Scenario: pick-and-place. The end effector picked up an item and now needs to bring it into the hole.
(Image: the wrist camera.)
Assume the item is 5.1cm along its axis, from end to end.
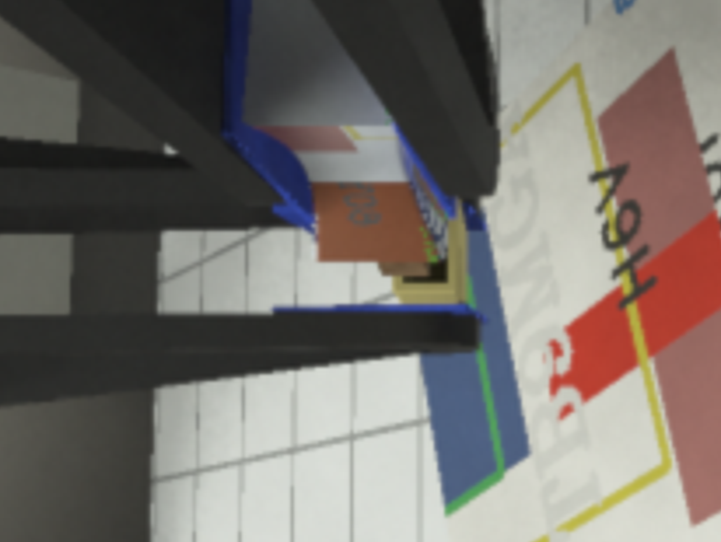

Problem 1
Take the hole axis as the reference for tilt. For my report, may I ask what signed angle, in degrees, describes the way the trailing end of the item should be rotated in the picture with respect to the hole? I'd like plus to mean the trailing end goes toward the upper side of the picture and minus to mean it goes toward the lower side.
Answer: -15°
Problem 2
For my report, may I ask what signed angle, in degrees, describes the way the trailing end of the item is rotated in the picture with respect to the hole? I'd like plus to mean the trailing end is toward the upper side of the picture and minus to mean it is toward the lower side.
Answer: +15°
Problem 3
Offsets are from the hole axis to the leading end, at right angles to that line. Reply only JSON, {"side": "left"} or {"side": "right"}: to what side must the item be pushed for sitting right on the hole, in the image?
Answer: {"side": "right"}
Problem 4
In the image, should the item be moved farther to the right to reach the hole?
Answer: Yes
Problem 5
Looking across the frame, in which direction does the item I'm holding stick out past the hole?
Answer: To the left.
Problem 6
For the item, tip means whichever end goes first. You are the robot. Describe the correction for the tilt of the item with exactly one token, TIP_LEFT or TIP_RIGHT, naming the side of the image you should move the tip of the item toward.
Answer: TIP_LEFT
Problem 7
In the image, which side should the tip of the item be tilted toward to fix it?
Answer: Left
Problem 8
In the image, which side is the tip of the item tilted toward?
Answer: Right
